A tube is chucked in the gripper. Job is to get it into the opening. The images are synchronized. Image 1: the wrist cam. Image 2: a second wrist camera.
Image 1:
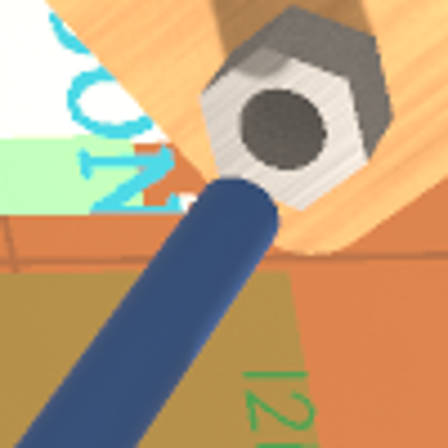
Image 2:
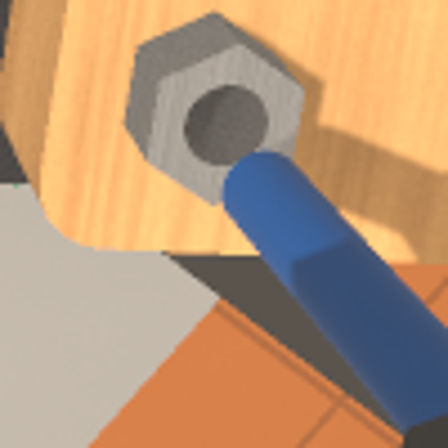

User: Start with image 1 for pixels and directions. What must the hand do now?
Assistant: Swing the tube's back end 2° right and 2° up in the image, pivoting on its tip. Move the tube 0.7 mm left. Then push it straight in.
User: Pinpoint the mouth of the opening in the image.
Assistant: (282, 129)
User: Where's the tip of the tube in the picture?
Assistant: (238, 215)
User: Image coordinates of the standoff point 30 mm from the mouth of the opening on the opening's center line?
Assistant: (178, 286)
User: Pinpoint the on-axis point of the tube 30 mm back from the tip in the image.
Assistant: (105, 404)
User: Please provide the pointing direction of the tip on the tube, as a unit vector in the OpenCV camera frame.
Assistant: [0.44, -0.43, 0.79]
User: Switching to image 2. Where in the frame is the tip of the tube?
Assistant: (262, 190)
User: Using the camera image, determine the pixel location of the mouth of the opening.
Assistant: (226, 125)
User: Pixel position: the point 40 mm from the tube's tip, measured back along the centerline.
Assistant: (410, 362)
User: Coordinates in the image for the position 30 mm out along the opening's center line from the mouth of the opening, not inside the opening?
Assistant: (317, 252)
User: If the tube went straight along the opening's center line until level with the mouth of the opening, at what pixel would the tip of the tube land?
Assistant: (217, 126)
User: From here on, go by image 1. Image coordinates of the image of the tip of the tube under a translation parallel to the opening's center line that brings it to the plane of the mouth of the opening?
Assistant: (289, 135)
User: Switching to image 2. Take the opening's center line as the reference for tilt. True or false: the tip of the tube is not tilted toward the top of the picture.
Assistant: True
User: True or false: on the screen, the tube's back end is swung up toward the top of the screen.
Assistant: True
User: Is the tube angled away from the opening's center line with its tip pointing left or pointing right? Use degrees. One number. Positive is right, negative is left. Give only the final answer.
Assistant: -1
